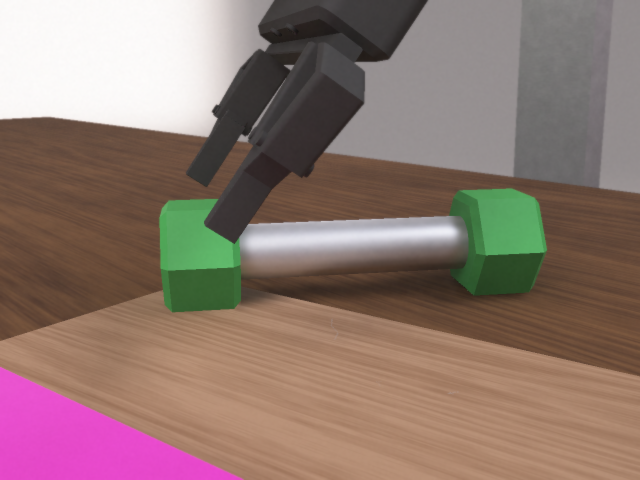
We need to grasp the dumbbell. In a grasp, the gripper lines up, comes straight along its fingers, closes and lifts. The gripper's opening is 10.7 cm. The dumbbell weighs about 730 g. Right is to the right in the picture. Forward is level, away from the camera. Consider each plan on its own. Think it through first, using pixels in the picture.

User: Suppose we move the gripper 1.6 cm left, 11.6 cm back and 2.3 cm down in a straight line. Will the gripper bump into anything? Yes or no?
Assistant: Path of the gripper's tip: (205, 201) to (73, 379)
Height above the table: 5.0 cm to 2.7 cm
After 1.9 cm, a finger hits the dumbbell at (193, 200).
Answer: Yes

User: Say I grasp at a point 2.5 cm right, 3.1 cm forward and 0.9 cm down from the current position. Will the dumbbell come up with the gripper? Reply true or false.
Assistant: Open fingertips: (258, 189) and (300, 235)
Their height above the table: 4.1 cm
Way in: clear.
Between the pads: nothing. They close 0.5 cm short of it.
Answer: false

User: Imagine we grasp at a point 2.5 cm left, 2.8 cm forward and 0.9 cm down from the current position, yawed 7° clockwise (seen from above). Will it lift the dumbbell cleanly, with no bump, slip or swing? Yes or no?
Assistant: Open fingertips: (169, 191) and (141, 240)
Their height above the table: 4.1 cm
Way in: clear.
The fingers overlap it by 0.7 cm from their tips.
They meet a corner or a slope.
That's too steep for friction to hold.
Answer: No

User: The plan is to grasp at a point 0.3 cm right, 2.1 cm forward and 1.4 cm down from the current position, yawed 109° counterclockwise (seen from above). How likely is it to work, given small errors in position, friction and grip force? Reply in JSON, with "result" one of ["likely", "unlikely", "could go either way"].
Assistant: Open fingertips: (91, 242) and (330, 211)
Their height above the table: 3.6 cm
Way in: clear.
The fingers overlap it by 1.3 cm from their tips.
They meet a corner or a slope.
That's too steep for friction to hold.
Answer: {"result": "unlikely"}
